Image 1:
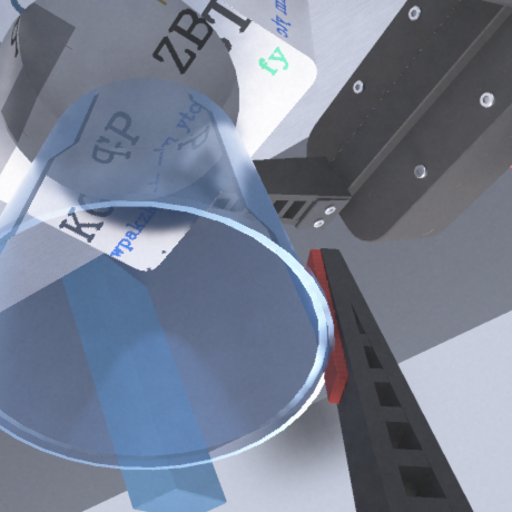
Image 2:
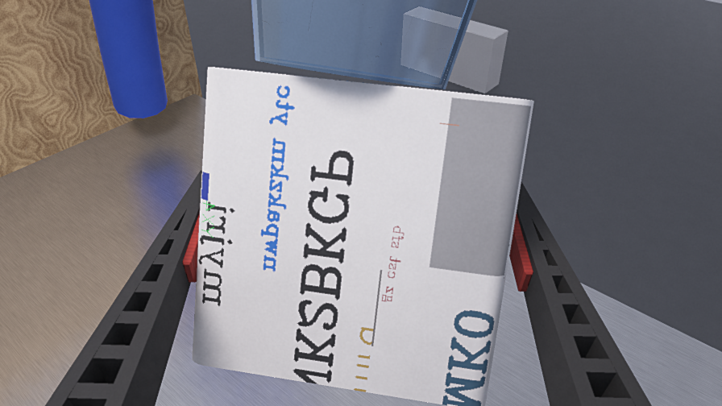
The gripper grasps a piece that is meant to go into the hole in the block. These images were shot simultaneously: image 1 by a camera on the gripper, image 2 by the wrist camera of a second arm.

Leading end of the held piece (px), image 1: [145, 169]
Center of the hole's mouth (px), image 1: [115, 102]
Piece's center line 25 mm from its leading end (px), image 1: [142, 232]
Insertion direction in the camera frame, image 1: [0.11, -0.68, 0.73]
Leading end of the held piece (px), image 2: [351, 74]
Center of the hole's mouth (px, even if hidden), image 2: [395, 91]
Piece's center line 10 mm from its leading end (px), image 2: [356, 35]
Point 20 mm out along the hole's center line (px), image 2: [403, 19]
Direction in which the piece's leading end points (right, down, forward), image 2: [-0.15, 0.96, 0.24]
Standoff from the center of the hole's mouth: 2.6 mm
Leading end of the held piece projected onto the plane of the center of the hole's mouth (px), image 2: [350, 84]
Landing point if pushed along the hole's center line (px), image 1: [146, 163]

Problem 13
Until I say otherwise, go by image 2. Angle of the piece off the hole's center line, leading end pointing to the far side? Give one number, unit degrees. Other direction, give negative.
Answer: 4

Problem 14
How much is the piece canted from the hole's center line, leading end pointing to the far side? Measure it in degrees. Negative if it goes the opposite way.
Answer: 4

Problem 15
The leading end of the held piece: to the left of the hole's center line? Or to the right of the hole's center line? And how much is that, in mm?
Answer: 12.5 mm left

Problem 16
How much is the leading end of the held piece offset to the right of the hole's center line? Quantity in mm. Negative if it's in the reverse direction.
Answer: -12.5

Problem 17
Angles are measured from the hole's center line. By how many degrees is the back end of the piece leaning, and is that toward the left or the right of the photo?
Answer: 3°, toward the right.

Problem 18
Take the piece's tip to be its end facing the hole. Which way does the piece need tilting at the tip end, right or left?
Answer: Right

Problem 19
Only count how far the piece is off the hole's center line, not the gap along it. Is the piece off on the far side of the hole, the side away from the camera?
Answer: No

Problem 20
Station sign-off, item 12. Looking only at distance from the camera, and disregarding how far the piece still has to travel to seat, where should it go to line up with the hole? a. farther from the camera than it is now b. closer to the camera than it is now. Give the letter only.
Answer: a

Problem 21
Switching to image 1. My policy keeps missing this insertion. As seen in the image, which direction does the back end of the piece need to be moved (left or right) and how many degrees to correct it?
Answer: Left, 4 degrees

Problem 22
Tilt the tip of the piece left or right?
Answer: Right

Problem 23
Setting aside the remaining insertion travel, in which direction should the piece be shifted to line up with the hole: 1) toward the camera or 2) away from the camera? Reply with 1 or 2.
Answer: 1

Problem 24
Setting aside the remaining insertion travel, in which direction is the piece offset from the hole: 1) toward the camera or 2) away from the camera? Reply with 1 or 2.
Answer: 2
